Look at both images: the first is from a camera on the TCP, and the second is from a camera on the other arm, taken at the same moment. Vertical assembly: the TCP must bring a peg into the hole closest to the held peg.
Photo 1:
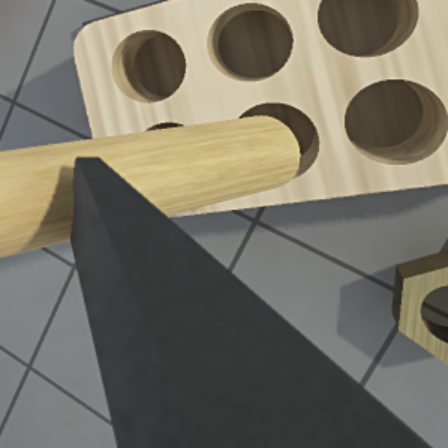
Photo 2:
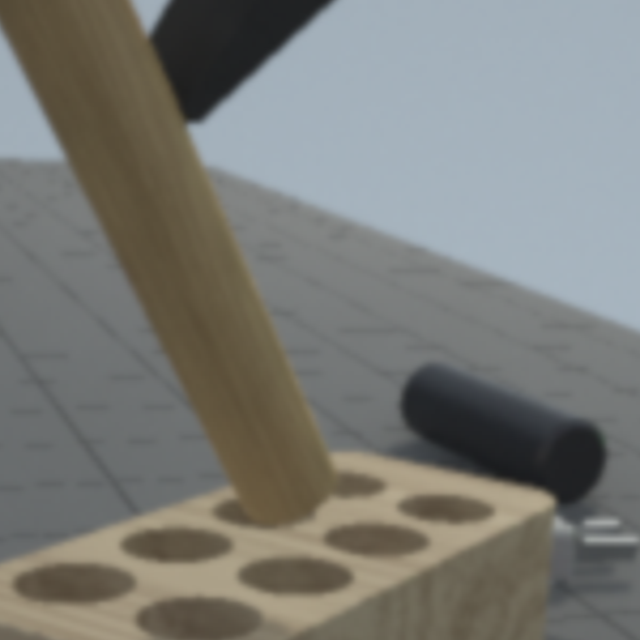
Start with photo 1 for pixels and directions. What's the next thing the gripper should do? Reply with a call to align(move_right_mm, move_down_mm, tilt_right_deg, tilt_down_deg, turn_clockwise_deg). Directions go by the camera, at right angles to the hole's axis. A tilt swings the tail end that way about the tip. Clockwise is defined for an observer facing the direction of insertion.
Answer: align(1.8, -0.4, 30, -2, 0)
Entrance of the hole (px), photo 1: (273, 142)
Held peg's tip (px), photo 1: (263, 152)
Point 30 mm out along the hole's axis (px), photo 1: (270, 159)
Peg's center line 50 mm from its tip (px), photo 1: (115, 180)
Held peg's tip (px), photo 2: (290, 490)
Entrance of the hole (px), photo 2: (295, 575)
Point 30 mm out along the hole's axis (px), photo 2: (297, 409)
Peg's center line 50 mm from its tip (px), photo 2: (171, 237)
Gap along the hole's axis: 16.2 mm
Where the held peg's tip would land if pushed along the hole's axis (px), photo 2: (289, 578)
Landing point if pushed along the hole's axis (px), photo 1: (266, 143)

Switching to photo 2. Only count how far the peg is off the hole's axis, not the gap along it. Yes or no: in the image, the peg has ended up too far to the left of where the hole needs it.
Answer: Yes

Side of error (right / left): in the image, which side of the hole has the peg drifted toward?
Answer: Left
